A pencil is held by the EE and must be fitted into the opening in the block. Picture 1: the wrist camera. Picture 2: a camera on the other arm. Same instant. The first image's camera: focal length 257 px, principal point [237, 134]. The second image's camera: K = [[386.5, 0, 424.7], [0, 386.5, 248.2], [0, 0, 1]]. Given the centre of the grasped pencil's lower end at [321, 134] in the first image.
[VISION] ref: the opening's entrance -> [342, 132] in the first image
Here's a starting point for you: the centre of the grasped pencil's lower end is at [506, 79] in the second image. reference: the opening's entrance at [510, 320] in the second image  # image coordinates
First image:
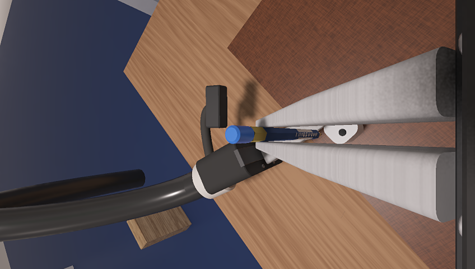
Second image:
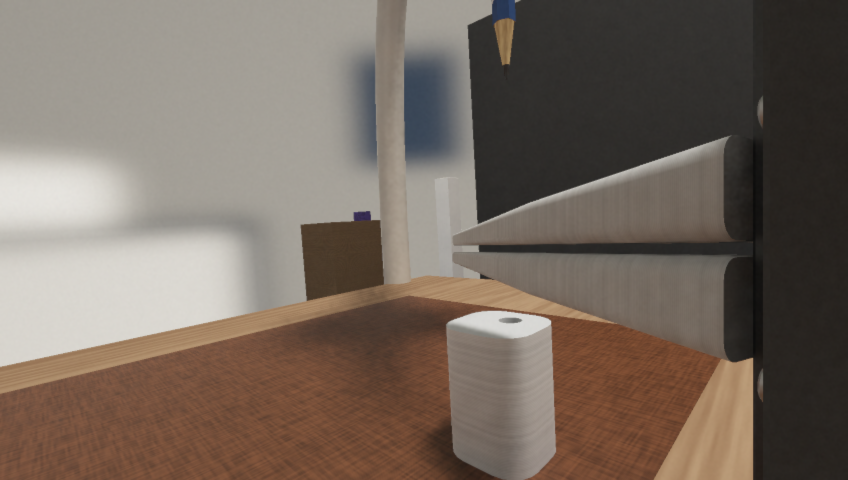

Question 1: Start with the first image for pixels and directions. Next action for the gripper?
Shift the pencil 2.5 mm toward the top of the picture. Then slide it straight in.

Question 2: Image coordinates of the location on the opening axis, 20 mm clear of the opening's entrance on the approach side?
[338, 132]

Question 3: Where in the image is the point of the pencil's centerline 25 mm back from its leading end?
[313, 134]

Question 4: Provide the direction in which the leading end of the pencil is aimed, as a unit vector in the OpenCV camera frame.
[0.55, 0.00, 0.84]

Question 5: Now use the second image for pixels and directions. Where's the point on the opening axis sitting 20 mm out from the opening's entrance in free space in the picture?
[507, 268]

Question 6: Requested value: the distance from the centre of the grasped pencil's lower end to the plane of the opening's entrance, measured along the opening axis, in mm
89.4 mm

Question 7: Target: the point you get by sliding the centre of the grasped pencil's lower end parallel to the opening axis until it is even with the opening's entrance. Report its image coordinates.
[516, 320]

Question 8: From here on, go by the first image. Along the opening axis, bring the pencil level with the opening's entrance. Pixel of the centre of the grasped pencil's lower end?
[342, 134]
